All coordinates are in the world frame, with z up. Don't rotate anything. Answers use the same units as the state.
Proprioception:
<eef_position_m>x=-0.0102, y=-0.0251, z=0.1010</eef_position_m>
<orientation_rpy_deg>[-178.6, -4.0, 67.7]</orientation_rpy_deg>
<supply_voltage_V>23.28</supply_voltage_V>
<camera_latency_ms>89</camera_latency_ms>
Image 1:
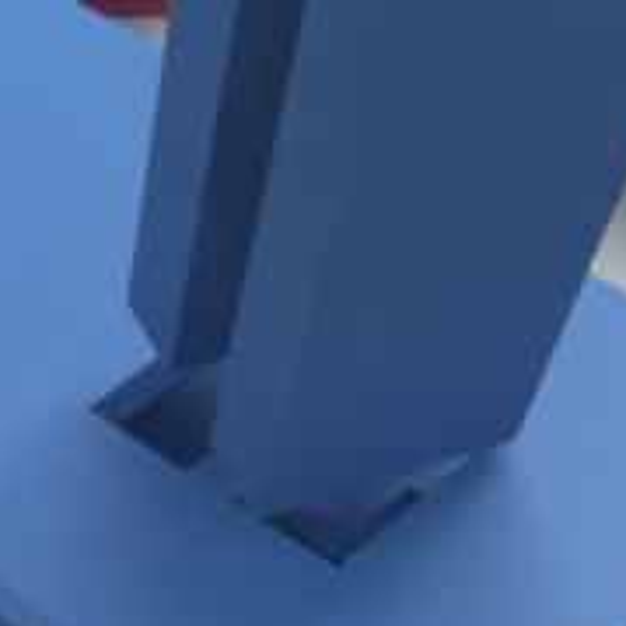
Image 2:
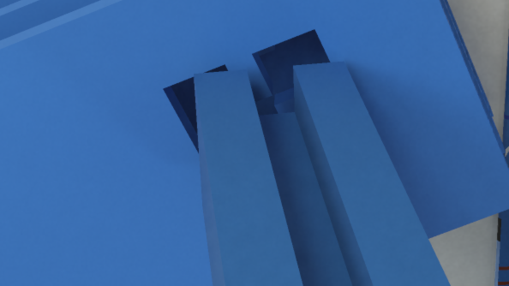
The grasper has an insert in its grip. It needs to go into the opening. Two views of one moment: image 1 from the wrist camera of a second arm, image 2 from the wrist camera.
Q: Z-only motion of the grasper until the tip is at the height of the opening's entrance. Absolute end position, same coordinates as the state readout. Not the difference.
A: x=-0.0102, y=-0.0251, z=0.0989
